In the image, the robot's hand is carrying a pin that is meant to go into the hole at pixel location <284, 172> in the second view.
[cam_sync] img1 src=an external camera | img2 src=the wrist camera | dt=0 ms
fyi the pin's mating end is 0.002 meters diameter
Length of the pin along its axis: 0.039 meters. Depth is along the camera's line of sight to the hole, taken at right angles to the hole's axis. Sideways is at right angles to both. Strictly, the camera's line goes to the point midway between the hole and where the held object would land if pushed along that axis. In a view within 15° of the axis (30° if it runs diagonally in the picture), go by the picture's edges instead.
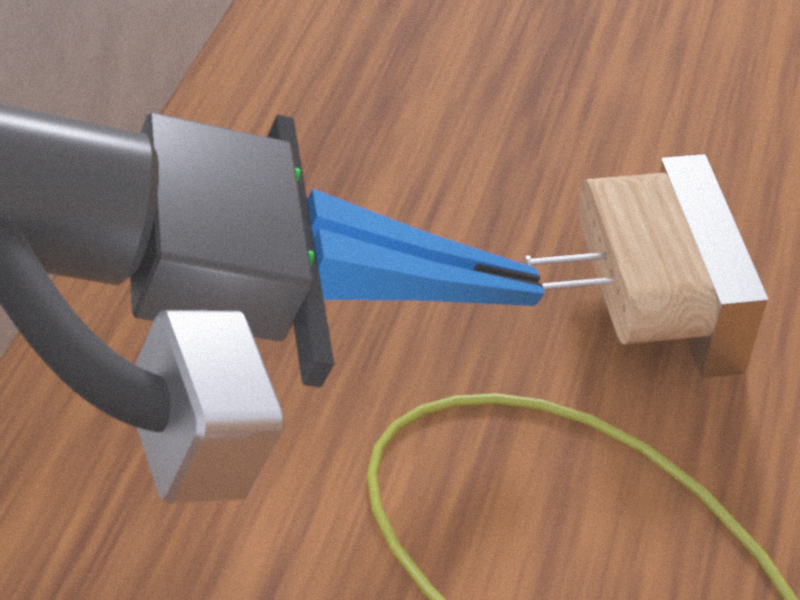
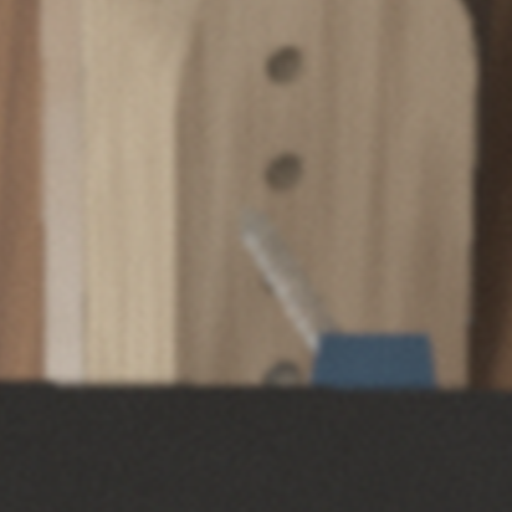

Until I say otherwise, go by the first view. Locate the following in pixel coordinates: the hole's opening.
(617, 290)
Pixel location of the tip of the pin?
(614, 280)
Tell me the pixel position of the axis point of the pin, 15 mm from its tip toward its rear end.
(567, 285)
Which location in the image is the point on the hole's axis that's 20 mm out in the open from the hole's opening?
(554, 296)
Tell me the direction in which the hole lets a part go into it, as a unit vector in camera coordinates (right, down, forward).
[0.99, -0.09, 0.13]
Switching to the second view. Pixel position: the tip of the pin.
(242, 206)
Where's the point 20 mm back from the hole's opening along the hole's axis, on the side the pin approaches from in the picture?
(393, 328)
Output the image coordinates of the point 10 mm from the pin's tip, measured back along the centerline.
(290, 282)
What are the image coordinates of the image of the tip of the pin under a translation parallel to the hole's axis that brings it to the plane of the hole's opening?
(237, 198)
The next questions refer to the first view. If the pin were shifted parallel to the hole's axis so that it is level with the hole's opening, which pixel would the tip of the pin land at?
(618, 280)
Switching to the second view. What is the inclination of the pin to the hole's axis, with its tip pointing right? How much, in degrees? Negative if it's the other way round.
0
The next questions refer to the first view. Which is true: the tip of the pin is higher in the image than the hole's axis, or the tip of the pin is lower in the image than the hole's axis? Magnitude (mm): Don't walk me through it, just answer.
3 mm higher
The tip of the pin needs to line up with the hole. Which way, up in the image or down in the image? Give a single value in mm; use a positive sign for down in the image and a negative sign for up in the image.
+3
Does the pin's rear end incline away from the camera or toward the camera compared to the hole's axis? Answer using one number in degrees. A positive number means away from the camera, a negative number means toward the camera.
0
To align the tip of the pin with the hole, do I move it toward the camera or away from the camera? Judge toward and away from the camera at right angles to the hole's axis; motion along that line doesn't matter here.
away
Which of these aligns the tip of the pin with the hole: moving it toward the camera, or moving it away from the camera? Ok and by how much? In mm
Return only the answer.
2 mm away
